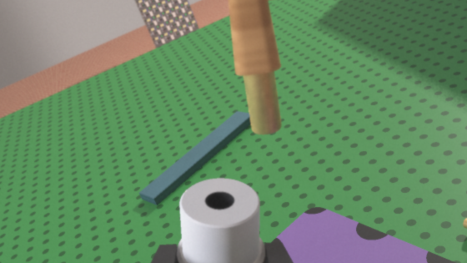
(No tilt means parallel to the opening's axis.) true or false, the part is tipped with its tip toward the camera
true
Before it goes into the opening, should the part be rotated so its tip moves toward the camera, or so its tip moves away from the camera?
It should be rotated so its tip moves away from the camera.
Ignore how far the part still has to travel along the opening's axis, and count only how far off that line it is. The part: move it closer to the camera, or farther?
Farther
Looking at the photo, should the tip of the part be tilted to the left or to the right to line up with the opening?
To the left.
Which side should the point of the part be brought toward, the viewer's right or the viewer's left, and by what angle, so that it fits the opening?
The viewer's left, 8°
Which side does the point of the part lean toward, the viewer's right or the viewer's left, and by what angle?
The viewer's right, 8°
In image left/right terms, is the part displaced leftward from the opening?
No
